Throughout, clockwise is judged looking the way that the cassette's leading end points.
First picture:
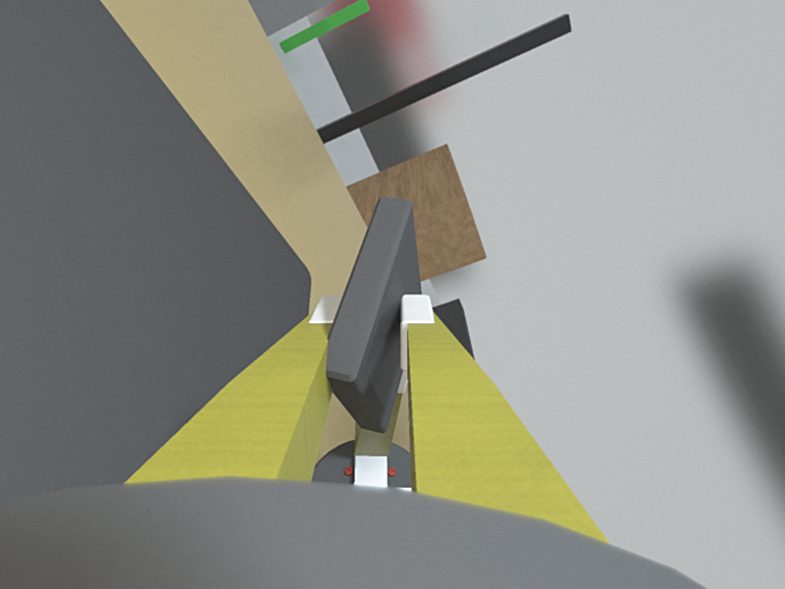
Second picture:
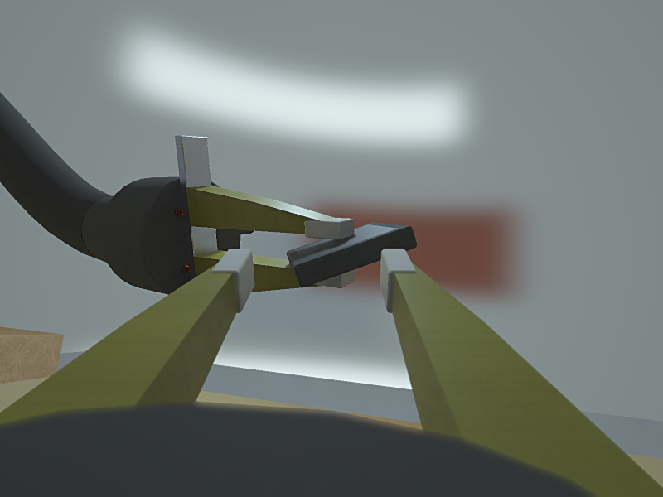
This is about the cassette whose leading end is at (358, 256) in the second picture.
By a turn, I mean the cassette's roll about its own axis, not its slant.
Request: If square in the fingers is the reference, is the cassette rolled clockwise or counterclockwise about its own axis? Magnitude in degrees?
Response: 15.3 deg clockwise

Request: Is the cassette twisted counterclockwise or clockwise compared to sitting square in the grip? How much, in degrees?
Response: 15.3 deg clockwise
